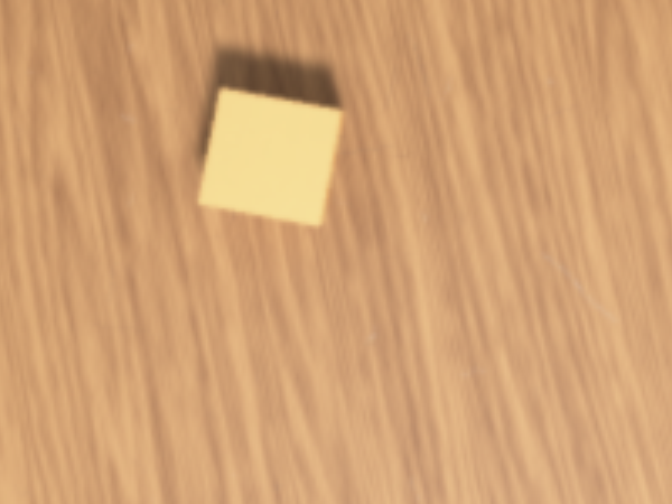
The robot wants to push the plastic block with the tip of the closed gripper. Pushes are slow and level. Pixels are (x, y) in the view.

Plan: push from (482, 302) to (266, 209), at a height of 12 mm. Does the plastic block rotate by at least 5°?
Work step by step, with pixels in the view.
In the view, it goes mostly left.
The center of mass is at (273, 156).
The push's line passes below the center of mass.
Pushing left, below the center of mass, turns it clockwise.
Answer: Yes.
